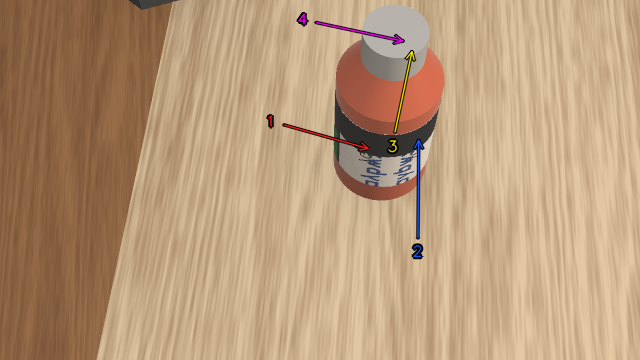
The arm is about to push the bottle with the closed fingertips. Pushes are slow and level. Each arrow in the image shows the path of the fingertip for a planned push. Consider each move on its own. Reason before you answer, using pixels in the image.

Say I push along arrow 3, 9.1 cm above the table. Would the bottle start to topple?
Center of mass: (385, 111)
Path: (395, 132) to (411, 51)
The push is 9.1 cm up, and the edge of the base is 2.4 cm past the center of mass.
Tipping takes table friction over about 0.3, and most tables have more.
Answer: Yes.

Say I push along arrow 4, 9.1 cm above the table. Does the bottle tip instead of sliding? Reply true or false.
Center of mass: (385, 111)
Path: (315, 22) to (402, 41)
The push is 9.1 cm up, and the edge of the base is 2.4 cm past the center of mass.
Tipping takes table friction over about 0.3, and most tables have more.
Answer: true
